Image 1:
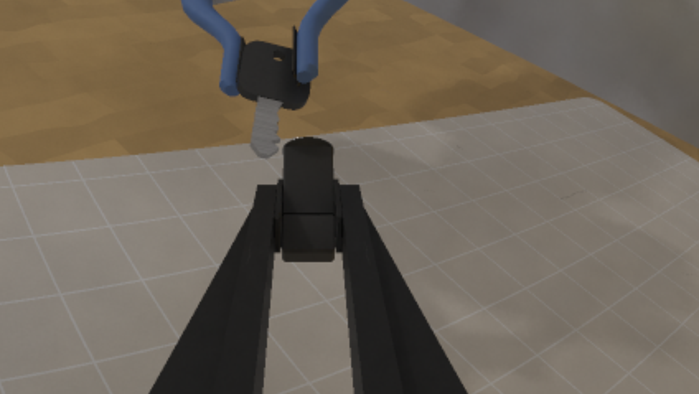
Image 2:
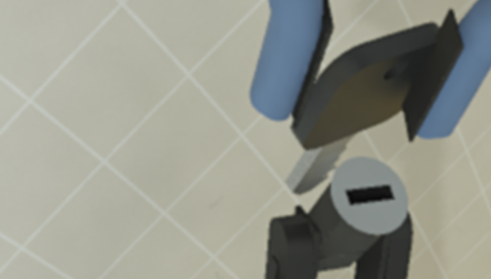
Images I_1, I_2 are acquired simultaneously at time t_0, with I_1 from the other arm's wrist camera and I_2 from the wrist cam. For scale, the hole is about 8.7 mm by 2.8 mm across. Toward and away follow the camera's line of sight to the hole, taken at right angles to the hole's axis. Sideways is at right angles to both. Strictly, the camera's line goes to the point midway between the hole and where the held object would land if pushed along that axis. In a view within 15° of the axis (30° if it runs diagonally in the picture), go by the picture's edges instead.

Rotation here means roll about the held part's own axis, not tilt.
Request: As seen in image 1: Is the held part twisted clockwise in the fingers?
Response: Yes
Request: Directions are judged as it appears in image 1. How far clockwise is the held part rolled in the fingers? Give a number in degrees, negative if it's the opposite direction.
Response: +30.2
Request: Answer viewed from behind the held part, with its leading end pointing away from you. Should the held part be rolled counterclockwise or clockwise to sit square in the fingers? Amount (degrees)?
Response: 30.2° clockwise
